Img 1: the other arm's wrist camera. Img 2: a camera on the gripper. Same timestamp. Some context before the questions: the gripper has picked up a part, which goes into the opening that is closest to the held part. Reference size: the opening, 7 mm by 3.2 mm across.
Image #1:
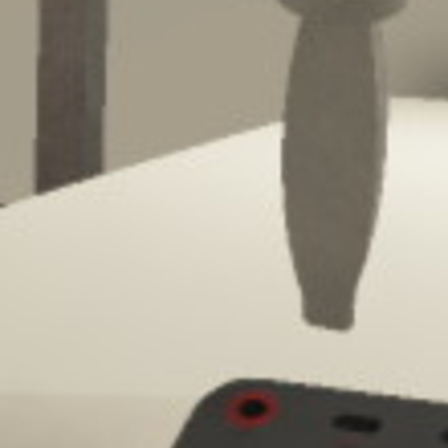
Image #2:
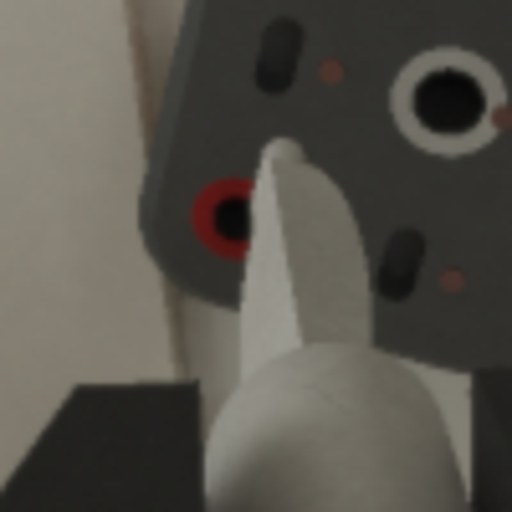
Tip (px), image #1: (327, 320)
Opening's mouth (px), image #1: (356, 423)
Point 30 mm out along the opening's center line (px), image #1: (342, 238)
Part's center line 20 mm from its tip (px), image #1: (332, 202)
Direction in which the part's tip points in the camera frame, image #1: [-0.03, 0.66, 0.75]
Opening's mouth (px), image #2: (279, 56)
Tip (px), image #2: (277, 180)
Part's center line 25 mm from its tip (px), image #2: (298, 302)
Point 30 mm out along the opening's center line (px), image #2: (227, 209)
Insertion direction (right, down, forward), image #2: [0.17, -0.35, 0.92]
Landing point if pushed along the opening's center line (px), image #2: (305, 86)
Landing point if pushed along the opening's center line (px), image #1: (338, 434)
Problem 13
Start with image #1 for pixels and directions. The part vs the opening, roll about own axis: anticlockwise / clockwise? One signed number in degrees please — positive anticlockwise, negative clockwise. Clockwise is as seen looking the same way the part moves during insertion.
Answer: 1
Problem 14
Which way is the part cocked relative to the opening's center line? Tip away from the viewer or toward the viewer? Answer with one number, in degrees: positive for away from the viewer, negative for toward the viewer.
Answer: 10
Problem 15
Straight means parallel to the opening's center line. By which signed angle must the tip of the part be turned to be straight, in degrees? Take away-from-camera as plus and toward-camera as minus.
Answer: -10°
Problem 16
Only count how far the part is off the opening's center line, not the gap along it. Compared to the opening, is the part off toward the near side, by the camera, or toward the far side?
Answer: Toward the near side, 1.9 mm.
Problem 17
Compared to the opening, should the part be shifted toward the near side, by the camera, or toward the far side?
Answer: Toward the far side, 1.9 mm.
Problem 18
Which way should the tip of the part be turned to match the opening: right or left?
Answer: Right
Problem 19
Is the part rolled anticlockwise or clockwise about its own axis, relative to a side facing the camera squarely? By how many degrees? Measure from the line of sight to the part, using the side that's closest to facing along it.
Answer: Can't tell exactly from this view: probably between 29° clockwise and 1° anticlockwise. A closer look or another angle would help.
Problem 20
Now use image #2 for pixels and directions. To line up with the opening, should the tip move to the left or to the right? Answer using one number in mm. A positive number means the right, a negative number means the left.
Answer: -2.7
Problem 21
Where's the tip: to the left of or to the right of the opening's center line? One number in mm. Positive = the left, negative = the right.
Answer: -2.7
